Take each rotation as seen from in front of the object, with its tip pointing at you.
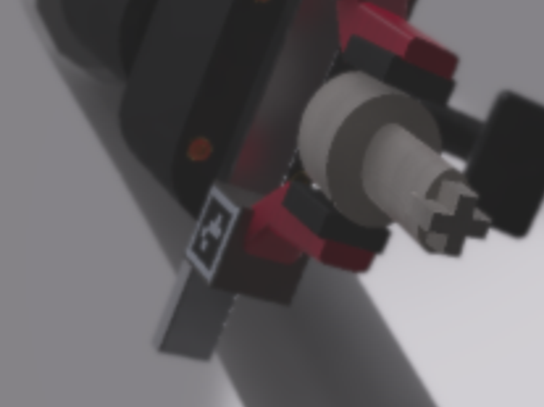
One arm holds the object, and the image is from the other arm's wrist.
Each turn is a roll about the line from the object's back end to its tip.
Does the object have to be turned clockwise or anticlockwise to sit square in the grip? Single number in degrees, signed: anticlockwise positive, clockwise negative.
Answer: -10
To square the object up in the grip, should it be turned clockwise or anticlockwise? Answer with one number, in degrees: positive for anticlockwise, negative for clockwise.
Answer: -10
